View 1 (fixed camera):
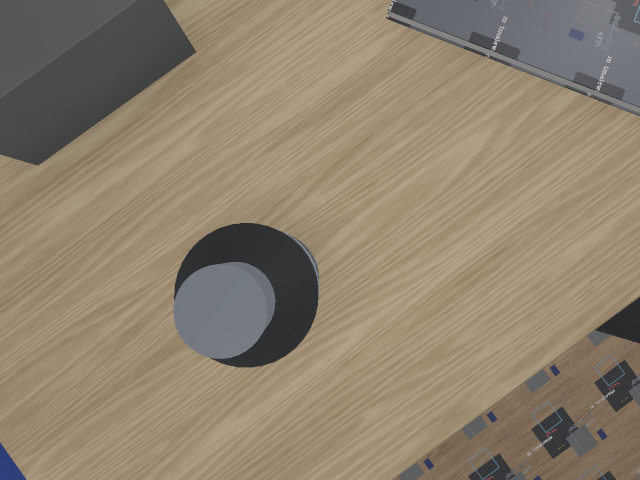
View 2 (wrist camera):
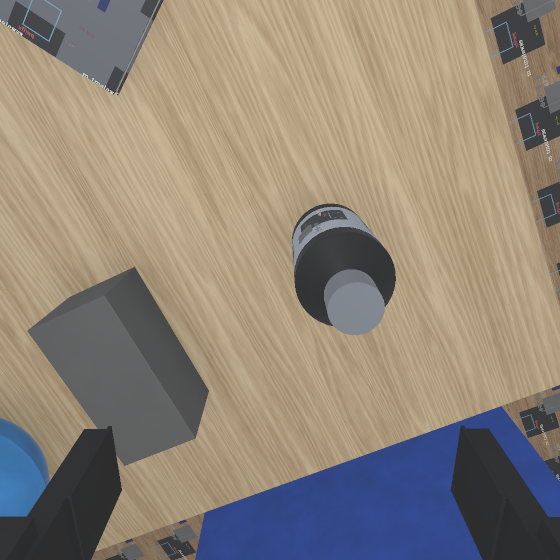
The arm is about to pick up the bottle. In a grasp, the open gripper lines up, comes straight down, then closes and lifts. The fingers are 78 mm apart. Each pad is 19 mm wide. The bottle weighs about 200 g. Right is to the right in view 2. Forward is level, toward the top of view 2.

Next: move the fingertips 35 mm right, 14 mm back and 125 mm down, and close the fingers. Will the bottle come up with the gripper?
Yes.

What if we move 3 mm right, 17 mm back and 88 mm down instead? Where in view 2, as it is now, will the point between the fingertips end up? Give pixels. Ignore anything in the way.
(290, 345)

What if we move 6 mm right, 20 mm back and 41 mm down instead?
(302, 418)

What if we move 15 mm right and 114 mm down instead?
(315, 286)

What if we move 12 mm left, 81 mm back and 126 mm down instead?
(262, 414)
